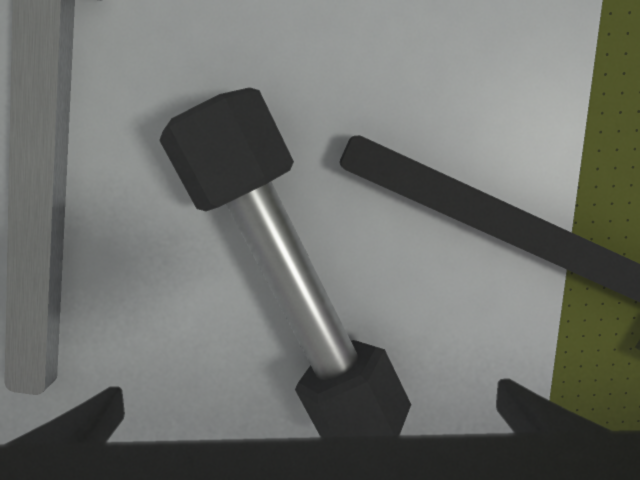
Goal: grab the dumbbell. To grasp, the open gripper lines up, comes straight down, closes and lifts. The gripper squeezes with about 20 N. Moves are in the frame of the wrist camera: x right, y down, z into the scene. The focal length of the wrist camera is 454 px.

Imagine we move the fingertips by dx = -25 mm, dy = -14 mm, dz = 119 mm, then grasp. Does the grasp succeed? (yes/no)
no

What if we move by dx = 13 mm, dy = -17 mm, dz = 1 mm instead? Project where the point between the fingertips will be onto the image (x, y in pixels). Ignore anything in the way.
(369, 321)

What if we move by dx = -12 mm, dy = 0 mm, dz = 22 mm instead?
(269, 369)

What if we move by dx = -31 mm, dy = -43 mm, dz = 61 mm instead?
(228, 217)

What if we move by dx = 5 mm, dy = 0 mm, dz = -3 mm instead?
(333, 402)

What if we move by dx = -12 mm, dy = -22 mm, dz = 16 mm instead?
(266, 291)

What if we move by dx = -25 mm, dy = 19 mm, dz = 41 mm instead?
(233, 412)

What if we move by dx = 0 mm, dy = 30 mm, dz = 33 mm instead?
(313, 460)
